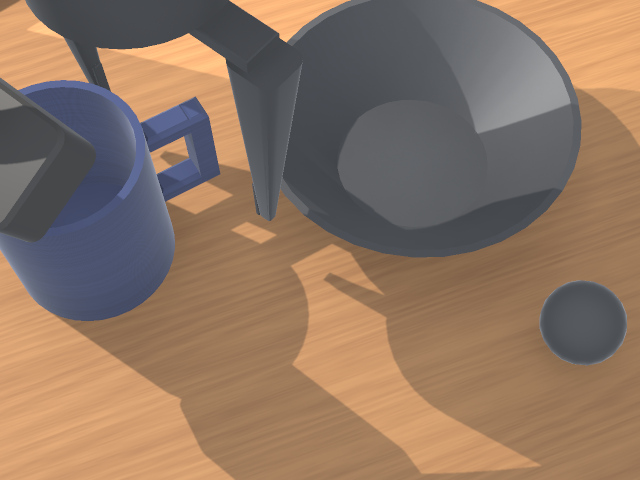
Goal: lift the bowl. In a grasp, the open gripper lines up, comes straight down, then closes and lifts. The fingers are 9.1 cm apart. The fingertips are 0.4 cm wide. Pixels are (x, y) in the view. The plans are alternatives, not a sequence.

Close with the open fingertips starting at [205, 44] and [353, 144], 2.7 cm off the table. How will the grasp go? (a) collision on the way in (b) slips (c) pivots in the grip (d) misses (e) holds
c

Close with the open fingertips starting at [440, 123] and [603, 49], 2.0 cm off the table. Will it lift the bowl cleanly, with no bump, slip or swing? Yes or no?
No
